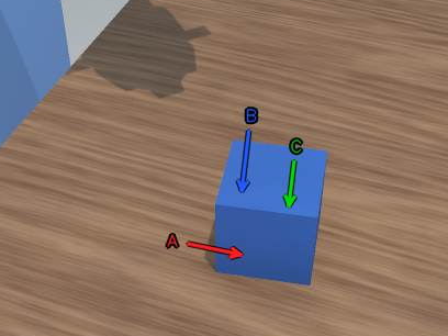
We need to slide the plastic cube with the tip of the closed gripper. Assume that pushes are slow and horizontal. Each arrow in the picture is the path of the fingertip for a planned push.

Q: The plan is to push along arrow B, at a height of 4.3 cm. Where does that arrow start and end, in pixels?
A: From [248, 131] to [241, 190]

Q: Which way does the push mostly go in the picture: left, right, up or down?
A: down

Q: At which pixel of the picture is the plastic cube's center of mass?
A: [271, 212]

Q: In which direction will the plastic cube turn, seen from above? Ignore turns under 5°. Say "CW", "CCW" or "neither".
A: CCW
